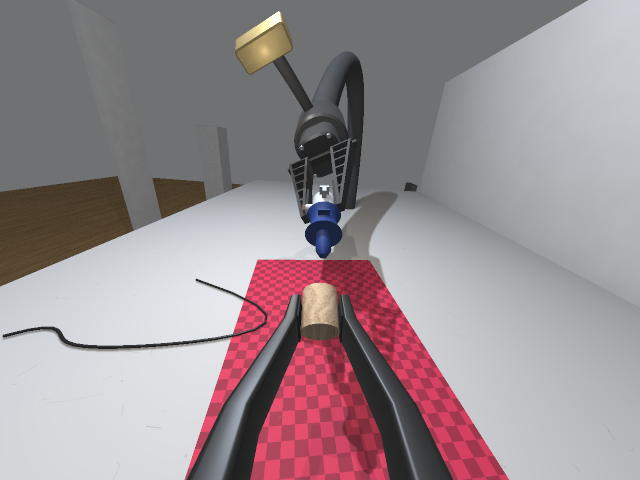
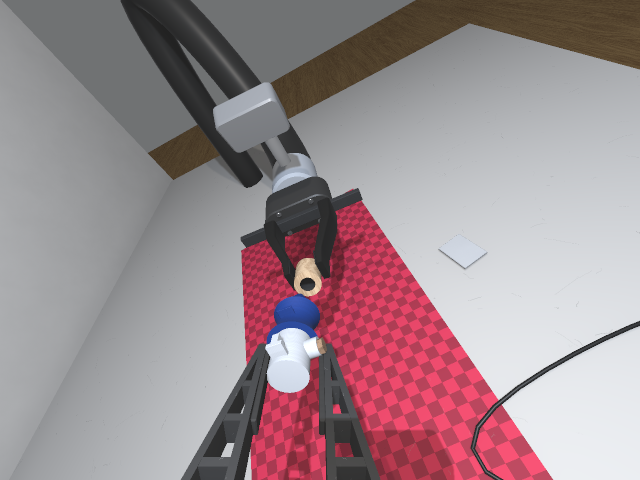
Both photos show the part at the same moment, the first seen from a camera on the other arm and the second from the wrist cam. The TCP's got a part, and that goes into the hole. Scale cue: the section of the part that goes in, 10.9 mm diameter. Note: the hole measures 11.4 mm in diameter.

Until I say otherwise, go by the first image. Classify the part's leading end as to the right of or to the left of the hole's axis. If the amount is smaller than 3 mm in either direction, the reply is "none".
none
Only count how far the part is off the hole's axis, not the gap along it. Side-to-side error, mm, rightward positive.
2 mm
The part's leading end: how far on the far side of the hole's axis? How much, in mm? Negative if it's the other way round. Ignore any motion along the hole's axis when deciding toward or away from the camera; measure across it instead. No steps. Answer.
-6
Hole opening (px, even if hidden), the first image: (319, 292)
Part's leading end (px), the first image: (323, 256)
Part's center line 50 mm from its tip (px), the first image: (324, 210)
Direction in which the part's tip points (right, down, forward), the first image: [-0.03, 0.69, -0.72]
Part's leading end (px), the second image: (299, 296)
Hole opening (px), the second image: (307, 284)
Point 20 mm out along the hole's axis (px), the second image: (306, 299)
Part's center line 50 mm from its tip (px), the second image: (291, 352)
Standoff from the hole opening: 24 mm
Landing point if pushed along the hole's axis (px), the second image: (301, 278)
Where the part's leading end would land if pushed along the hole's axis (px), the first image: (323, 286)
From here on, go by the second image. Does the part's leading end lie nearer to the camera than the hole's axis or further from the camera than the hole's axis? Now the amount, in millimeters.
Nearer, 4 mm
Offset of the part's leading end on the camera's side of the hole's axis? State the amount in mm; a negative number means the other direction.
+4
